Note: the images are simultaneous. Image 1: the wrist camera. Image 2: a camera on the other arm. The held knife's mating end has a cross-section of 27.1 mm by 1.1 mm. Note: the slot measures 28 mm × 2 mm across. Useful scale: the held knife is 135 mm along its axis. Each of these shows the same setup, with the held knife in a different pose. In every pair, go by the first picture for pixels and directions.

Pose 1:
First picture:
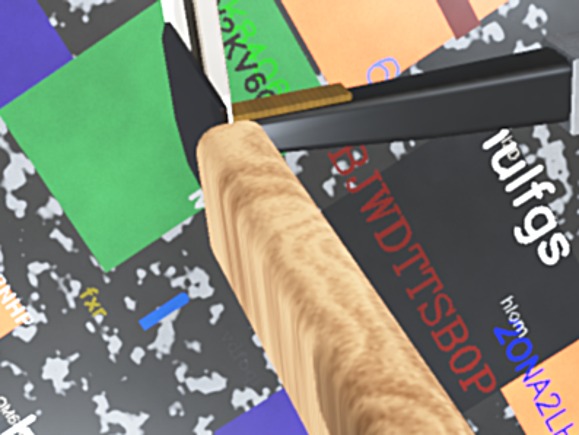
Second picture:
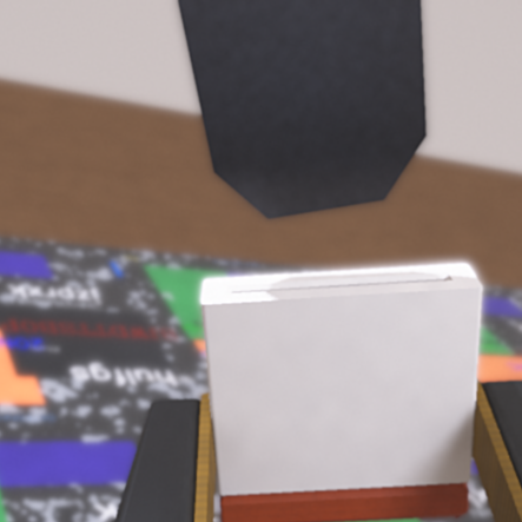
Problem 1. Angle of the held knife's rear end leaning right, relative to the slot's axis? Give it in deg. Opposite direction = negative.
+14
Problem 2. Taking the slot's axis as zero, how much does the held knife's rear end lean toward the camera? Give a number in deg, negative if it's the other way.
-4
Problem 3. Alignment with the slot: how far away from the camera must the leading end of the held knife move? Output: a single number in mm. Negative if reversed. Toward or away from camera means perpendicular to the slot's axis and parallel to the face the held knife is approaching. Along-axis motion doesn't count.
-2.0
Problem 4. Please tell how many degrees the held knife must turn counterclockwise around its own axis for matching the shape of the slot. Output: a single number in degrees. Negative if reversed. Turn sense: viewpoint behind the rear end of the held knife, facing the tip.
+1
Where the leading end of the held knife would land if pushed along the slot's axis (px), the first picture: [170, 66]

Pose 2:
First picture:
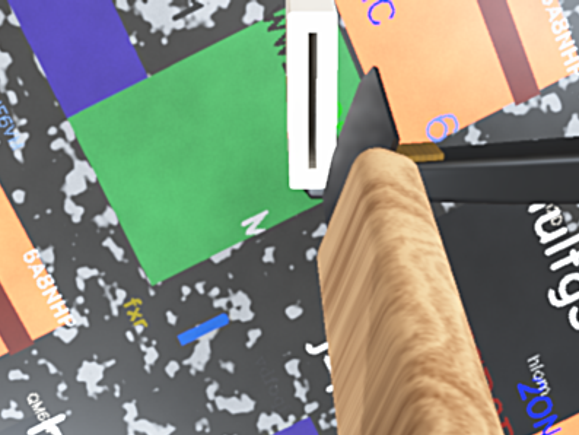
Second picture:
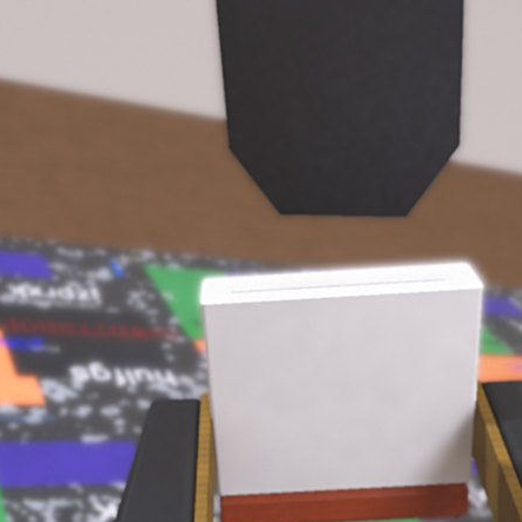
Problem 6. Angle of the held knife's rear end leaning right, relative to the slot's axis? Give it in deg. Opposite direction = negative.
0
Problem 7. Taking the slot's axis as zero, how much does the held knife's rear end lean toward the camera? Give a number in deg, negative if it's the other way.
-1
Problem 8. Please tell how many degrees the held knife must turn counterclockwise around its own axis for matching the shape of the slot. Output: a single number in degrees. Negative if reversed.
+20
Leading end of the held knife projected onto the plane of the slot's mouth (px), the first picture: [343, 103]

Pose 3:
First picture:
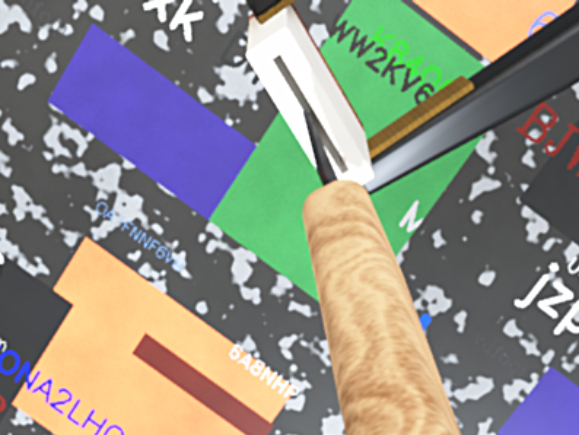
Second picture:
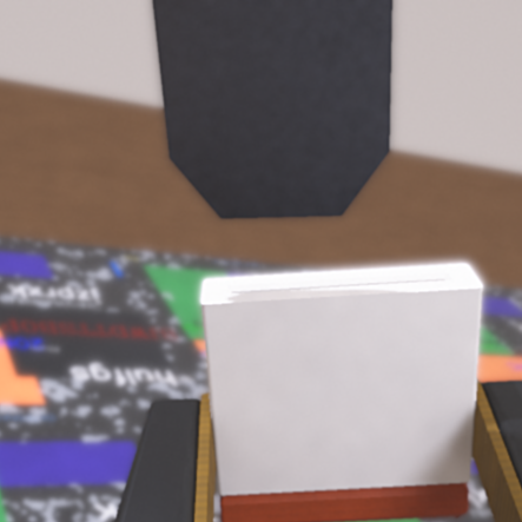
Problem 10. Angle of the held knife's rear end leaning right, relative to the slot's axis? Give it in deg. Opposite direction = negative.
+3
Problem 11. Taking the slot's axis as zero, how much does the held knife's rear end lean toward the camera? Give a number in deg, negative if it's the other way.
+1
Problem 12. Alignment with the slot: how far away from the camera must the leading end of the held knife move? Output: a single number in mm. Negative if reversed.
-6.6
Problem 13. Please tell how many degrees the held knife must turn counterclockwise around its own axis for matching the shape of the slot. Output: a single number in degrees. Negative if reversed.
+7
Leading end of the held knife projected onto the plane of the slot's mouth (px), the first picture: [327, 147]

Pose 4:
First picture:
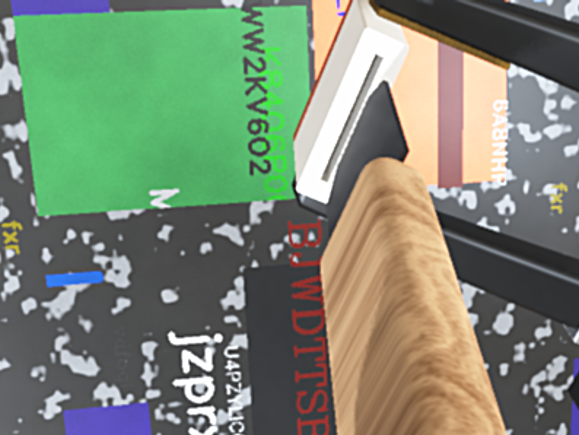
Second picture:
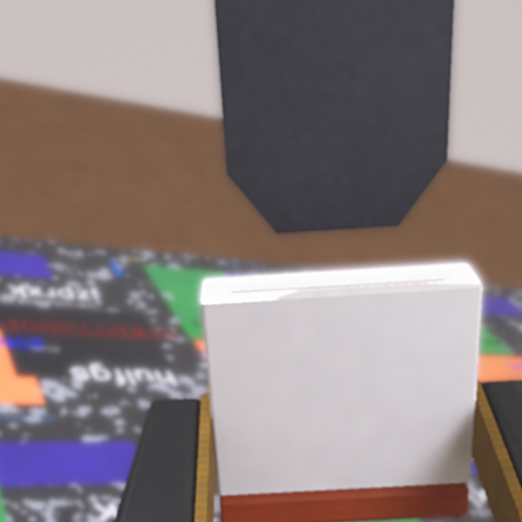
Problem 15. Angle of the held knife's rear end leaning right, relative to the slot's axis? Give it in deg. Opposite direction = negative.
0
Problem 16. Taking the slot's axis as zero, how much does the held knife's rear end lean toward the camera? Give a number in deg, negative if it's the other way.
0
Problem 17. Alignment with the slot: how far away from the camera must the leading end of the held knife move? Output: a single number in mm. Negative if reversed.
0.0
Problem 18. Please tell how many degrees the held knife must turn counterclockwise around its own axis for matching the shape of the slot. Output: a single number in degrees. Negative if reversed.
0
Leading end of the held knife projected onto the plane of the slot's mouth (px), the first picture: [350, 121]
